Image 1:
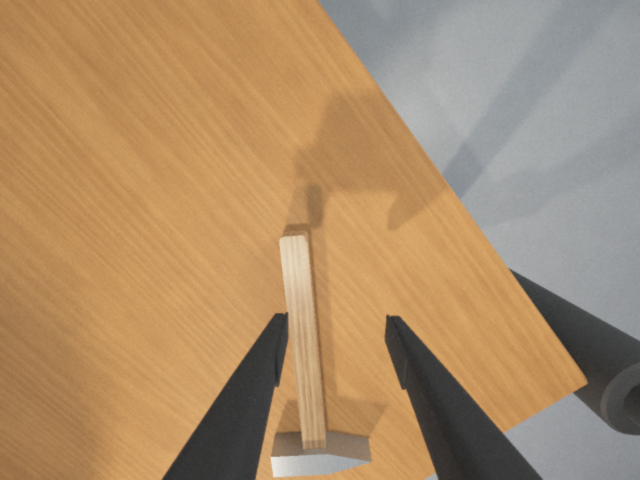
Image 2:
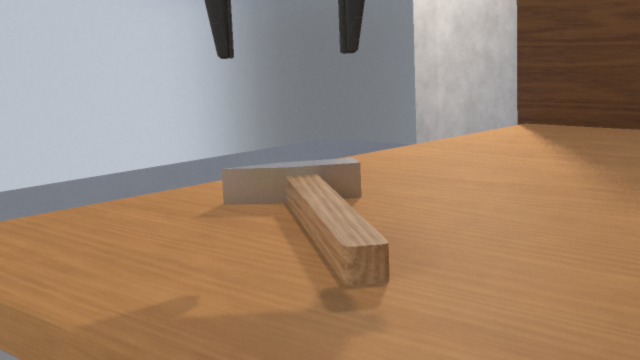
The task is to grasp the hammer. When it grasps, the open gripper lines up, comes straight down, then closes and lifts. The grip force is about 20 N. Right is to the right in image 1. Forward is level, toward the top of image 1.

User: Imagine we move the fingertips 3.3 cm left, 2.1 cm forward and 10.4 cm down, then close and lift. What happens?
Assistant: It swings in the fingers, since they grip too far from its center of mass.
